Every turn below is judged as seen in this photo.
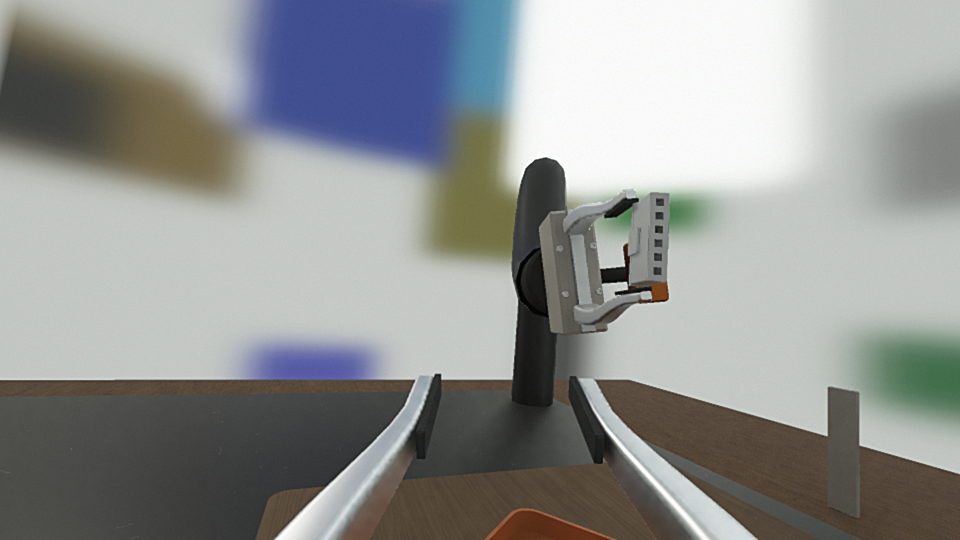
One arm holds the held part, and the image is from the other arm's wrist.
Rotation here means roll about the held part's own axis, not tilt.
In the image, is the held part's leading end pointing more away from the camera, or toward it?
Toward

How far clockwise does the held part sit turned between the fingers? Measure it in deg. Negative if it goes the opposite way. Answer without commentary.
10
